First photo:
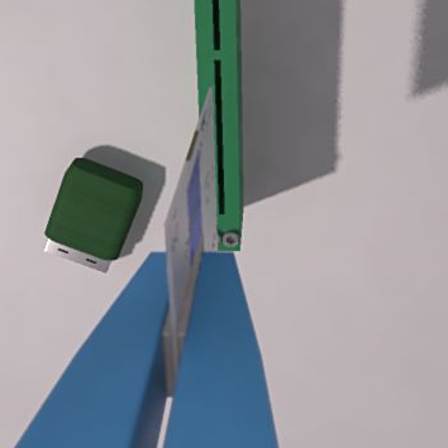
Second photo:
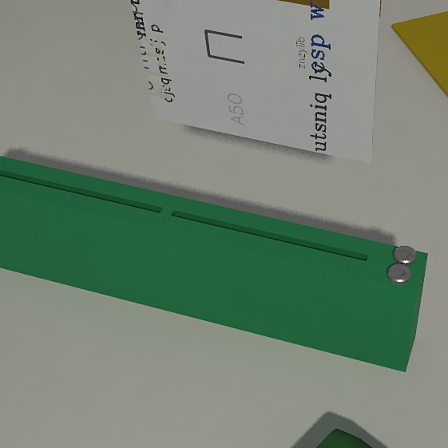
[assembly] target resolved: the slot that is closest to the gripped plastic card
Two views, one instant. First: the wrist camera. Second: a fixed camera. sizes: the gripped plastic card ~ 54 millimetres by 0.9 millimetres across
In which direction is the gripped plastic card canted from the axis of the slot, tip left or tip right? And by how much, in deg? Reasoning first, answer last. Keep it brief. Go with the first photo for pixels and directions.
Tip at (213, 177)
50 mm back along its center line: (196, 262)
If it were straight, that would be at (196, 262)
The difference has a component of 0.0 px left
At about 4.51 px/mm, that's 0.0 / 4.51 = 0.0 mm
Its rear end leans asin(0.0 / 50) = 0° that way
=> 0 deg
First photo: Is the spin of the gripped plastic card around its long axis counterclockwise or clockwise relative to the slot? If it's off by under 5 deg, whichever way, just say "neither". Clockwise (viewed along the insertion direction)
neither
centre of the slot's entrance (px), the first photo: (219, 140)
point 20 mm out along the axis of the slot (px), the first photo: (215, 161)
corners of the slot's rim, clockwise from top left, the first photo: (214, 60), (220, 60), (224, 213), (218, 213)
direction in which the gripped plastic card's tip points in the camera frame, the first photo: [0.00, -0.38, 0.92]
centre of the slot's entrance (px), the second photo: (267, 234)
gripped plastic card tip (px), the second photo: (260, 139)
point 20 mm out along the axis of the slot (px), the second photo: (262, 181)
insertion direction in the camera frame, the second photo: [-0.01, 0.66, 0.75]
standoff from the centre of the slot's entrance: 33.1 mm
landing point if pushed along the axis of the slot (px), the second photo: (268, 233)
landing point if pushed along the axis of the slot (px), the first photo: (221, 140)
